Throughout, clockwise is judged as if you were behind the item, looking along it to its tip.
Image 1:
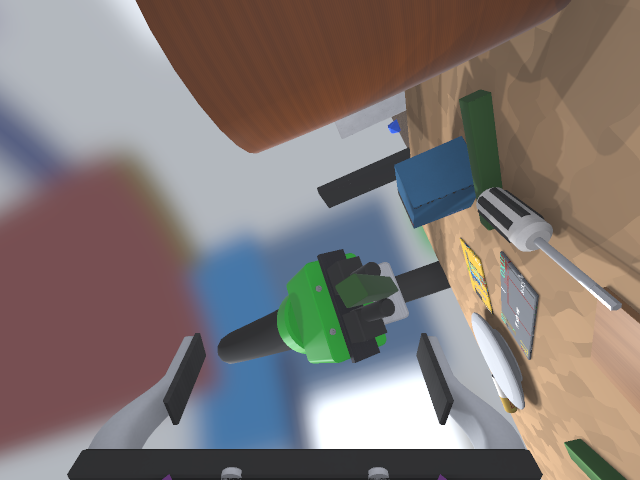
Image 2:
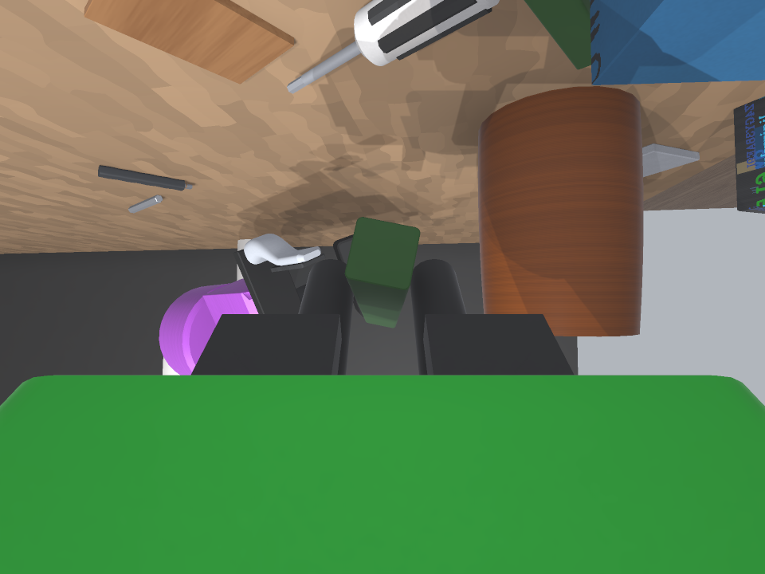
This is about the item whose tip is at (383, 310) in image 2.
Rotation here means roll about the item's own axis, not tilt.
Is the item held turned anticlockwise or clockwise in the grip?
clockwise
